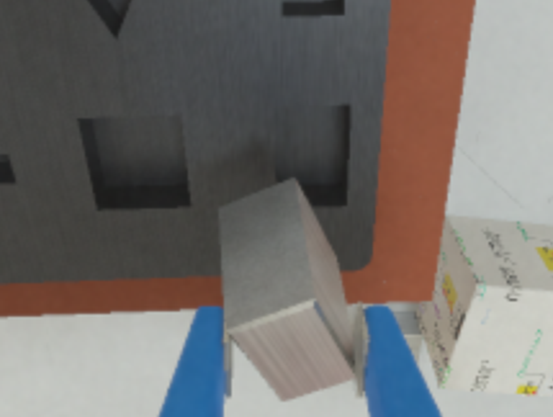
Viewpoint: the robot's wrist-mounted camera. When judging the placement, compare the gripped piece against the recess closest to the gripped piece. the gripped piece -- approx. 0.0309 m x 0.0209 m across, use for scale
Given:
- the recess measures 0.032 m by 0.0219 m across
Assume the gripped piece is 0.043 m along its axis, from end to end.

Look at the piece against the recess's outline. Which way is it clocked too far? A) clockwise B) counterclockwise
B

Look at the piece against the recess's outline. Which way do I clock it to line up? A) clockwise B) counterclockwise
A

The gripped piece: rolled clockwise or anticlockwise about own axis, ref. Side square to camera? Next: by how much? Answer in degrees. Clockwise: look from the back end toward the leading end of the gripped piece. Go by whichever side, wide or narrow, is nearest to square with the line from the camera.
anticlockwise, 17.4 degrees

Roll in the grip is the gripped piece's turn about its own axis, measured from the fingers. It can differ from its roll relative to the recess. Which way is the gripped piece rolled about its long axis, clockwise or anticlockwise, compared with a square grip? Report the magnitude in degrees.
anticlockwise, 23.8 degrees

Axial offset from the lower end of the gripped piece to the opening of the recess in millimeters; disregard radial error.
31 mm

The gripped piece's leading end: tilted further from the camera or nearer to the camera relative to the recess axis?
nearer

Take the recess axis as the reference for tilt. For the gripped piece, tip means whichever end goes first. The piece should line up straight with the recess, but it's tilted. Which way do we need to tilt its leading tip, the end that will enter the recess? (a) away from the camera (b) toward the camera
a

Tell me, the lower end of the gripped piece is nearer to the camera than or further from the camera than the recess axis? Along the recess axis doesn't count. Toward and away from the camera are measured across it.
further

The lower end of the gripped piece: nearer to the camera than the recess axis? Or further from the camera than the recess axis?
further

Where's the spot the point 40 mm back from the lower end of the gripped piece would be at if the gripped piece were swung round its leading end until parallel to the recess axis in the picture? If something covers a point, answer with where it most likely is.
x=286, y=325

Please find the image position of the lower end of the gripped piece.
x=280, y=232

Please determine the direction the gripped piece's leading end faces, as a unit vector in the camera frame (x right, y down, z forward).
[-0.10, -0.77, 0.63]

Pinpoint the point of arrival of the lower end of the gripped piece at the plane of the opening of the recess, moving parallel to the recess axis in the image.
x=276, y=178
